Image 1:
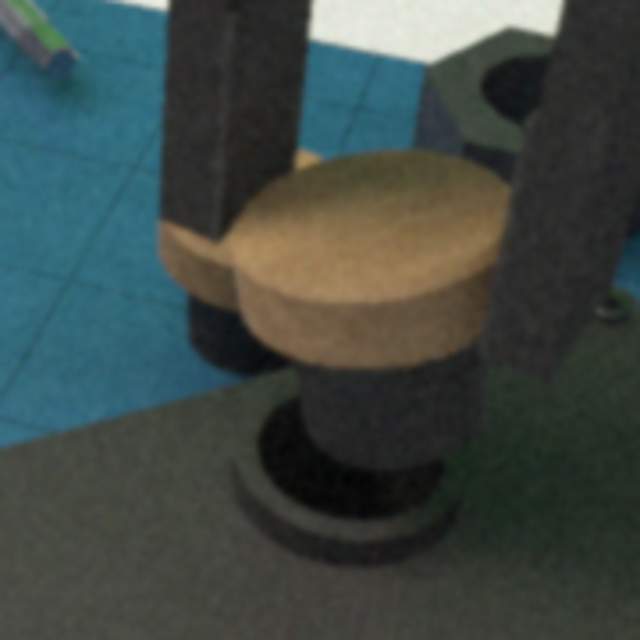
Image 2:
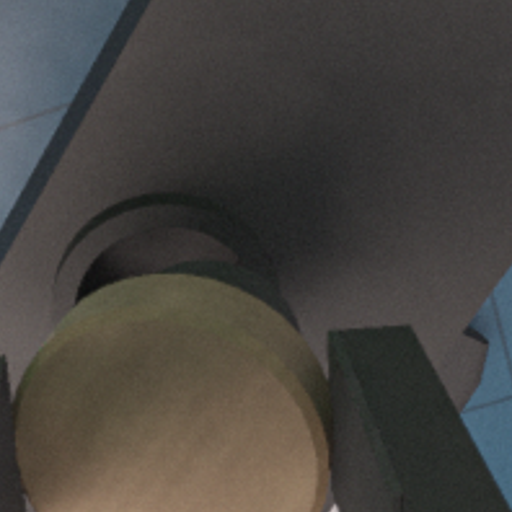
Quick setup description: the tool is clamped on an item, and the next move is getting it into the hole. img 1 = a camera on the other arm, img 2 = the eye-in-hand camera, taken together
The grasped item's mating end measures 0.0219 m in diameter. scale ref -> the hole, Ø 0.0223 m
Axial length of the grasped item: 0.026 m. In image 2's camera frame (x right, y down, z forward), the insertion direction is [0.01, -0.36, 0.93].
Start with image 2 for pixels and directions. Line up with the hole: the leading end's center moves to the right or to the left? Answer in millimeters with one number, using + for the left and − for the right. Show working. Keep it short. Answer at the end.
Leading end at [211, 344], hole at [166, 314]
Gap along the axis ≈ 9.1 mm
Pushed straight in, it lands at [206, 311]
Its miss has a component of 39.7 px to the right
Scale that way ≈ 8.36 px/mm
Offset = 39.7 / 8.36 = 4.7 mm
Answer: 4.7
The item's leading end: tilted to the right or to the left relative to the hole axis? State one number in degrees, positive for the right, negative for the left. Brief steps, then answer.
Leading end at [211, 344]
20 mm back along its center line: [174, 430]
If it were straight, that would be at [225, 431]
The difference has a component of 50.1 px to the left
At about 10.28 px/mm, that's 50.1 / 10.28 = 4.9 mm
Its rear end leans asin(4.9 / 20) = 14° that way, so its leading end points to the right
Answer: 14
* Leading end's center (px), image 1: [396, 411]
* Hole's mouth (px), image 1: [350, 450]
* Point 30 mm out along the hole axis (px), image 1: [380, 253]
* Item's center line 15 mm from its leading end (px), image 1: [382, 301]
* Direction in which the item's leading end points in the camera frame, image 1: [0.16, 0.85, 0.51]
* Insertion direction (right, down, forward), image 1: [-0.05, 0.78, 0.63]
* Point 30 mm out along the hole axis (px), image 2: [177, 439]
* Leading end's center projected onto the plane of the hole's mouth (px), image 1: [386, 467]
